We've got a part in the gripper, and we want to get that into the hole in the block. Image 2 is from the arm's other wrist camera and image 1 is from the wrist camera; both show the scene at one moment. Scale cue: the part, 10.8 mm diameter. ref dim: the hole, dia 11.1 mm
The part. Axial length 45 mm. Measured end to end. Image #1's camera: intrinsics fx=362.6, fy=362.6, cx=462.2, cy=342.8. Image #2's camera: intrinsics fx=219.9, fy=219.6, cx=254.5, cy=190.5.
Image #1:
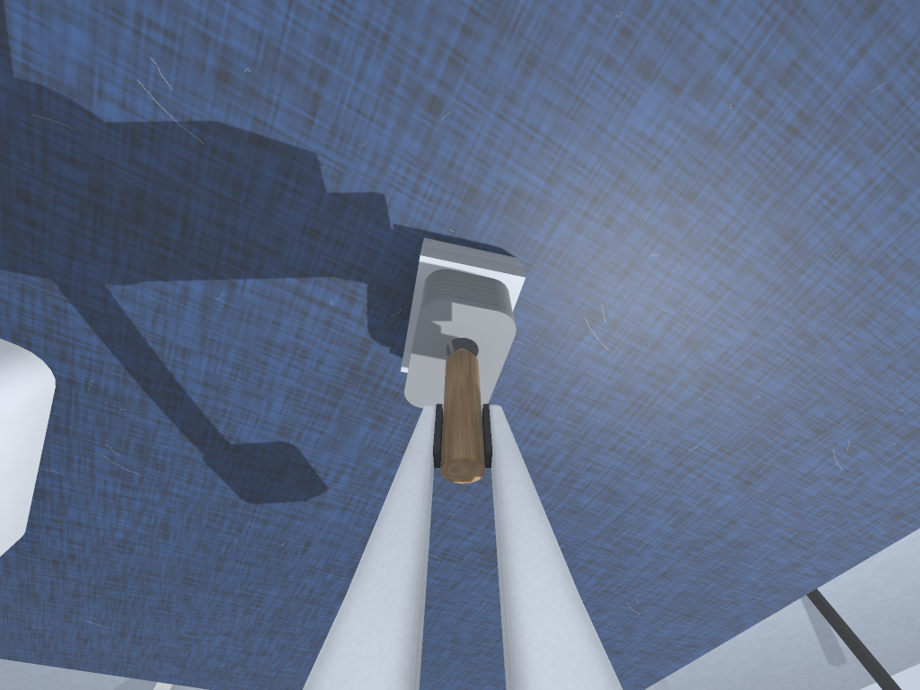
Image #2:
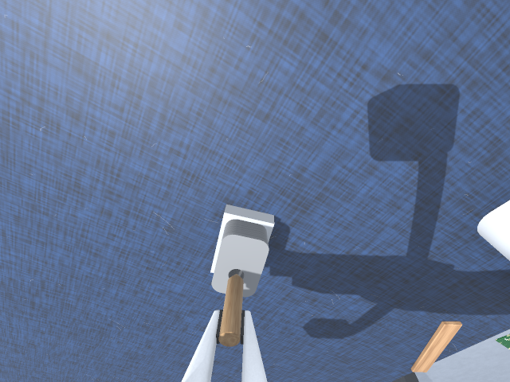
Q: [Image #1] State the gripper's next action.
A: It's lined up and straight, so guide it straight in.
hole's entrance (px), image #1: (462, 350)
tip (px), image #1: (462, 351)
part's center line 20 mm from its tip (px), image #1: (462, 394)
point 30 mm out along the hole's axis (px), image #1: (462, 420)
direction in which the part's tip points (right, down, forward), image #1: [-0.01, -0.62, 0.78]
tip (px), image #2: (236, 275)
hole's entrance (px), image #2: (236, 275)
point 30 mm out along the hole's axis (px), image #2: (232, 312)
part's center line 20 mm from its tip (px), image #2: (233, 298)
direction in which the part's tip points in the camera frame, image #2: [0.00, -0.35, 0.94]
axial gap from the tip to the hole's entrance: 0 mm
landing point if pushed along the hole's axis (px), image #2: (236, 275)
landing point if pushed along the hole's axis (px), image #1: (462, 350)
